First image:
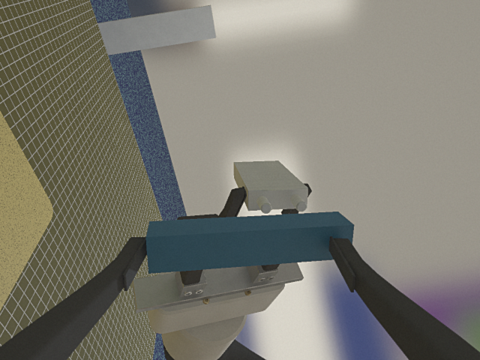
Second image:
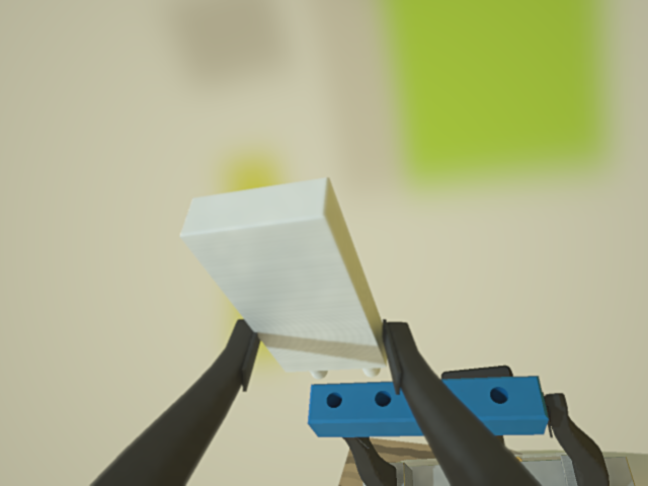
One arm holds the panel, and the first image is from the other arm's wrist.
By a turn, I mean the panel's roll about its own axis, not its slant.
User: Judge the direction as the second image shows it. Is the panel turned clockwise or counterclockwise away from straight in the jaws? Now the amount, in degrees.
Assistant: clockwise, 4 degrees
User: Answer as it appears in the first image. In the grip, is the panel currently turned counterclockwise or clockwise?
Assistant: counterclockwise
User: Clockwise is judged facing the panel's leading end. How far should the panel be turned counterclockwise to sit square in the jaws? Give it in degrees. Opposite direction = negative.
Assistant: -4
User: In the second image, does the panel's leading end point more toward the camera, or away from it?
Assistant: away
